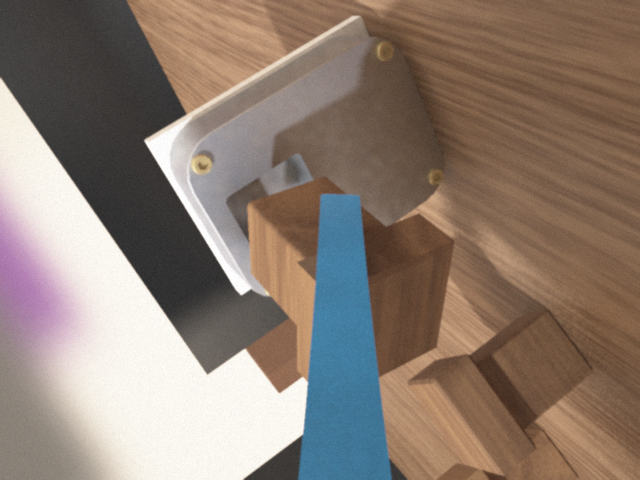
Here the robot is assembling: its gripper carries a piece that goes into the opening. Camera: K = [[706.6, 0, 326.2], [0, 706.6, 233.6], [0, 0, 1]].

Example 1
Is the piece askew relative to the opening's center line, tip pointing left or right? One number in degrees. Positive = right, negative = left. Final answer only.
-9.6
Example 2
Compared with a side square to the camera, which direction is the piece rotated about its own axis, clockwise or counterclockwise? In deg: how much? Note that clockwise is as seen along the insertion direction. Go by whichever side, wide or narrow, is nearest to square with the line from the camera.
Clockwise, 34.6°
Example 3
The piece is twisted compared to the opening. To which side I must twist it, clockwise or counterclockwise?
Counterclockwise
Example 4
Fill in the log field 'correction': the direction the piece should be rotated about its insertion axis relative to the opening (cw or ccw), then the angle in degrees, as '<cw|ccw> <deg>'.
ccw 18.1
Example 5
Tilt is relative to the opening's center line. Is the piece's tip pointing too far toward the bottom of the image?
No
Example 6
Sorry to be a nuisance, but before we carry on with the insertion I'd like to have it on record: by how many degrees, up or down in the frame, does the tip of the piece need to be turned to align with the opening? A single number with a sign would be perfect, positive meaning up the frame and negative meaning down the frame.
-17.1°
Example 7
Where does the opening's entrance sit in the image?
(281, 212)
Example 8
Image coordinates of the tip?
(287, 224)
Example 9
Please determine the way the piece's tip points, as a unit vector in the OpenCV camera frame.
[-0.56, -0.51, 0.65]
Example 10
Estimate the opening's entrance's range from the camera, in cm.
18.7 cm
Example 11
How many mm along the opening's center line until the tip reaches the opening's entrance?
11 mm
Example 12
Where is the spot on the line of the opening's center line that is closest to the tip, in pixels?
(298, 222)
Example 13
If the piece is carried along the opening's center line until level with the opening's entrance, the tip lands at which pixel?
(271, 213)
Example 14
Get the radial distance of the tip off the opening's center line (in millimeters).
3 mm
